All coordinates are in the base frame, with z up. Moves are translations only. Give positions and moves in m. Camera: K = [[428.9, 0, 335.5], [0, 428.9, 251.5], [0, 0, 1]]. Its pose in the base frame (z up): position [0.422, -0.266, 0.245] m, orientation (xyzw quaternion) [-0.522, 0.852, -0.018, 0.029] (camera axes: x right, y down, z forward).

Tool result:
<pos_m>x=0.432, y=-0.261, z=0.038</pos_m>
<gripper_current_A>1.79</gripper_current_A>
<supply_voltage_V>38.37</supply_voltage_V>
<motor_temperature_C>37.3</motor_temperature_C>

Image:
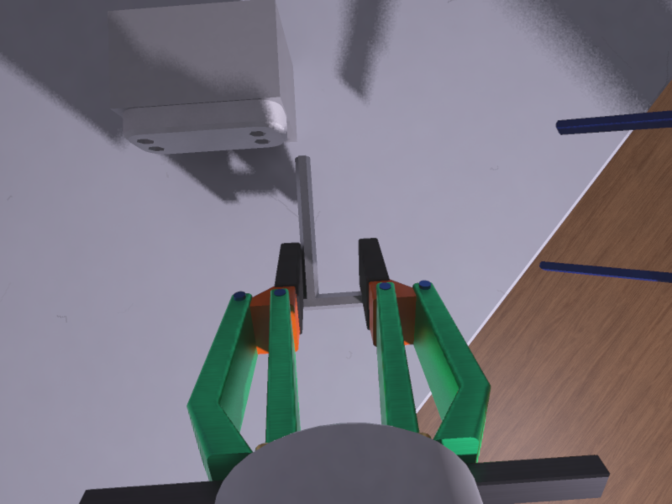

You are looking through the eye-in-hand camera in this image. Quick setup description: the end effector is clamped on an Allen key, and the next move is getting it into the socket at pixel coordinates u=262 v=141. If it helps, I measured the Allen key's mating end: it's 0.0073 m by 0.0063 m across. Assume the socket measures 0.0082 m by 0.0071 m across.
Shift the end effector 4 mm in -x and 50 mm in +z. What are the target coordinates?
x=0.428, y=-0.261, z=0.088
